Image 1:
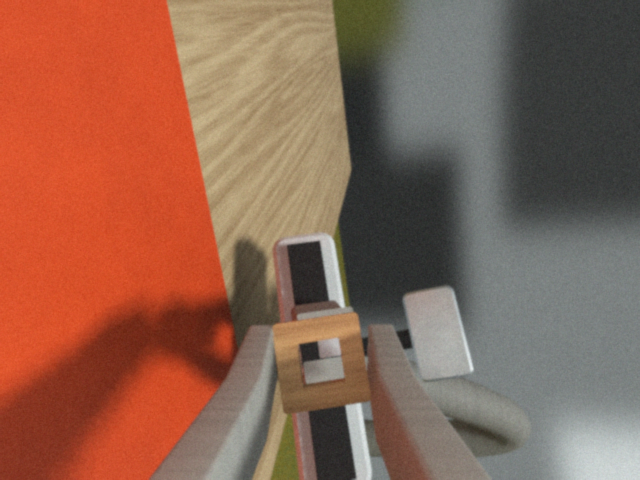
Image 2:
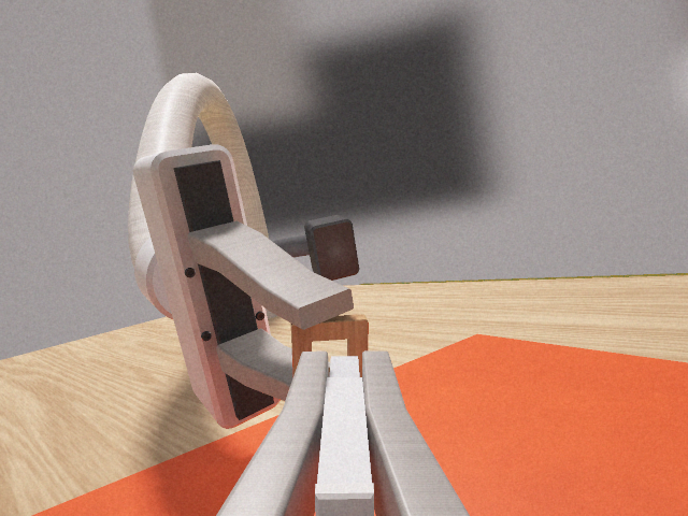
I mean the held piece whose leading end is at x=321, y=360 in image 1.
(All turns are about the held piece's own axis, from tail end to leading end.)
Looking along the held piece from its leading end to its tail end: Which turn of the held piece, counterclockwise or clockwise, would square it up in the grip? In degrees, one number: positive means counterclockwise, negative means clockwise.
+8.2
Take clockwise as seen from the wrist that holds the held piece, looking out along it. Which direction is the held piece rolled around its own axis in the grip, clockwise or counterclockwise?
Counterclockwise
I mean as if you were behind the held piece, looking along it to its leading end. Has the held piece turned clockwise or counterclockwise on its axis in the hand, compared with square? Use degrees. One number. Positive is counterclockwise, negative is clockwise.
+8.2
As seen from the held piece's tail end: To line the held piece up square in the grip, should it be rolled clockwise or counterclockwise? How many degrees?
Clockwise, 8.2°
